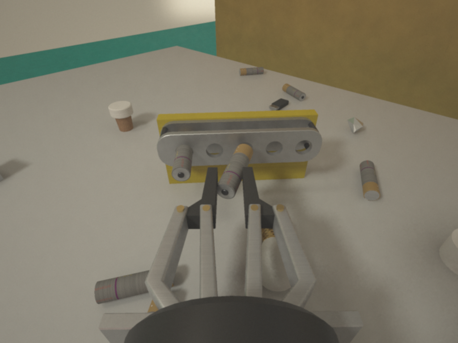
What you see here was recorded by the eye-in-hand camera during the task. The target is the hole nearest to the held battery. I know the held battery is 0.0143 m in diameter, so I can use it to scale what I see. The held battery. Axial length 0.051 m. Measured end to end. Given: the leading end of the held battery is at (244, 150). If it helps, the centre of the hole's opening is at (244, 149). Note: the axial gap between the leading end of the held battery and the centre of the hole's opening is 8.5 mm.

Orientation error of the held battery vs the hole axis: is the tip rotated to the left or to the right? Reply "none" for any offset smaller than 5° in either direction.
Right

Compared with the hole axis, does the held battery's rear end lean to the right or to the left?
Left

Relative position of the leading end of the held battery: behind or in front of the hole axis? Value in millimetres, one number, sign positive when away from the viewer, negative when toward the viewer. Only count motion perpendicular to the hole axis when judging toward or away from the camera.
-5

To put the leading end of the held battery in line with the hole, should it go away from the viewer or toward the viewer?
Away
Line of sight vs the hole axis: 34°
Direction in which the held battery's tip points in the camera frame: [0.31, -0.61, 0.73]
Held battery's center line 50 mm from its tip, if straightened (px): (252, 192)
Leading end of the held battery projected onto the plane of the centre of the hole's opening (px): (243, 145)
